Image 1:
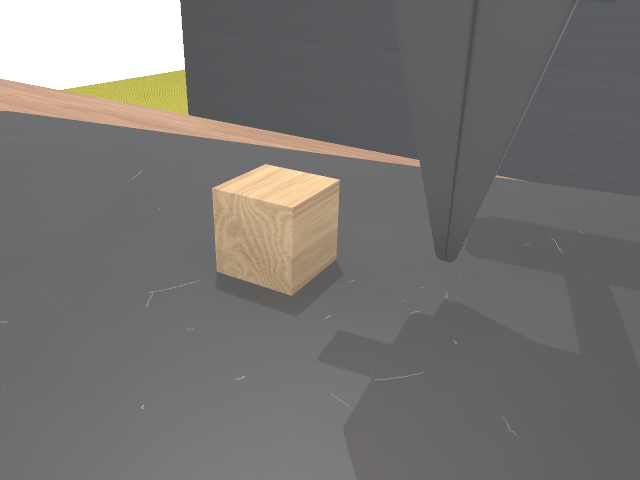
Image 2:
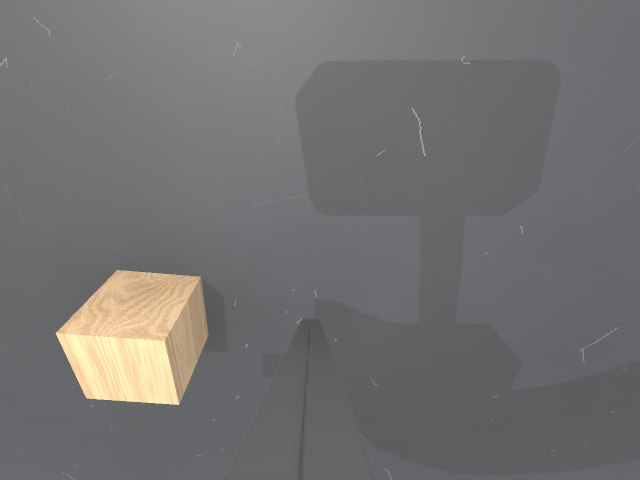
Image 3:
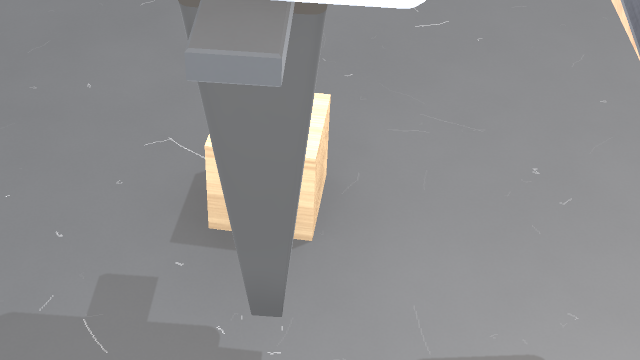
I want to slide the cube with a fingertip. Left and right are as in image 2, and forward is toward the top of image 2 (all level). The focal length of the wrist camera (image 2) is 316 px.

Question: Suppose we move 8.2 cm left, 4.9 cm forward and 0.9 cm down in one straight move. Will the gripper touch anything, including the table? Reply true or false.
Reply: false
